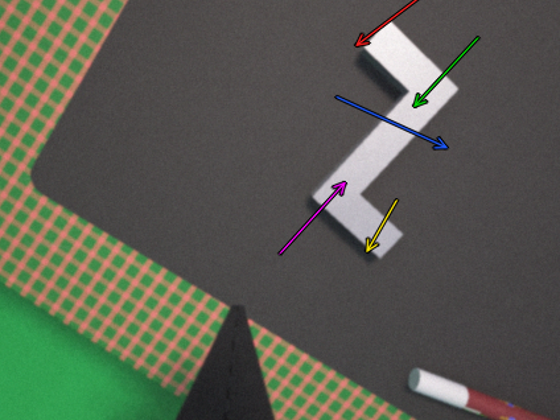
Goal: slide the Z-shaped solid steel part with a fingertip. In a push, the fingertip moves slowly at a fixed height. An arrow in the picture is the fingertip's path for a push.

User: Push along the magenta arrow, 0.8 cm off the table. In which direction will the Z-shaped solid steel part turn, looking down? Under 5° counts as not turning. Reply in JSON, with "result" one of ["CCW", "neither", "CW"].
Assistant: {"result": "neither"}
